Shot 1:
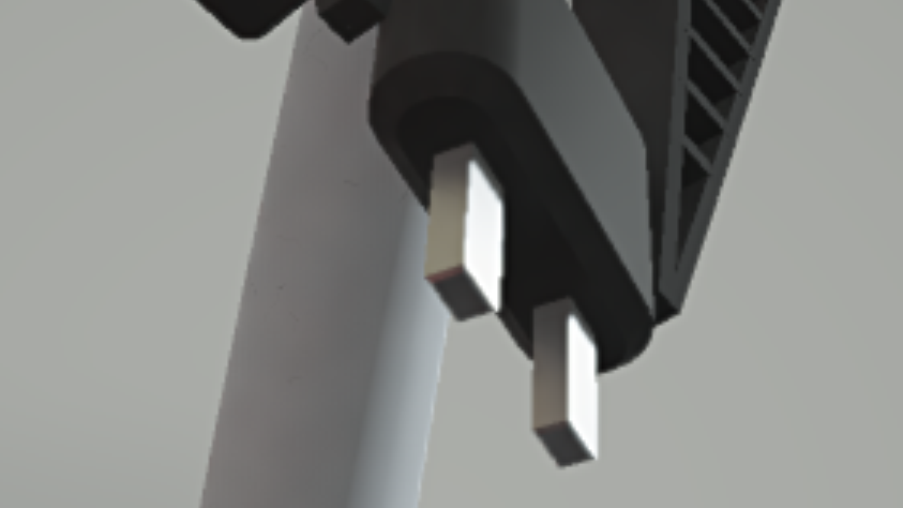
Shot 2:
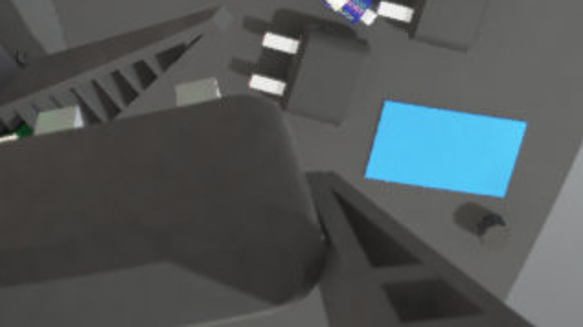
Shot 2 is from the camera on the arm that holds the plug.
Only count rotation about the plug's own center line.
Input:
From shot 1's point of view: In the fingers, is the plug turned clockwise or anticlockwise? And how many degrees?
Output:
Clockwise, 13 deg

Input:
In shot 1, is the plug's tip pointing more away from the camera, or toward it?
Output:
Toward

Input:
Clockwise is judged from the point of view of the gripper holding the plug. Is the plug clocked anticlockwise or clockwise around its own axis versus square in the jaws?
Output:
Anticlockwise
